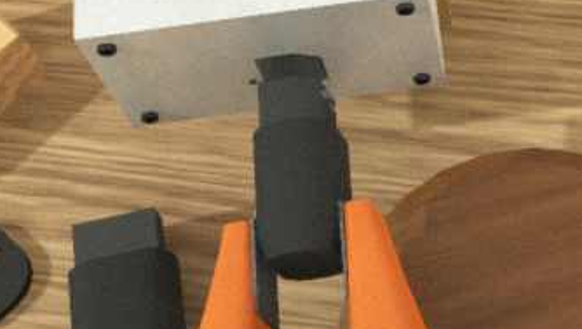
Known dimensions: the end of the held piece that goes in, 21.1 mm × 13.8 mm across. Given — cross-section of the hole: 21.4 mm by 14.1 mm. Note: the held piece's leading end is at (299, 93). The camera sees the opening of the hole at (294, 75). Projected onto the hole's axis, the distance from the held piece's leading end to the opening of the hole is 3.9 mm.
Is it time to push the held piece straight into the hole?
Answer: No. Swing the held piece's tail end 3° closer to the camera, pivoting on its tip. Turn it 5° clockwise, as seen from its tail end. Move the held piece 1 mm left and 2 mm closer to the camera. Then slide it straight in.
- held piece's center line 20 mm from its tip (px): (303, 172)
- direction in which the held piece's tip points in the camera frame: [-0.15, -0.88, 0.45]
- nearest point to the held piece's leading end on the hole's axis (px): (295, 90)
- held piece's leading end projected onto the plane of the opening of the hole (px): (298, 79)
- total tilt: 3°
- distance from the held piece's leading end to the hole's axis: 2 mm
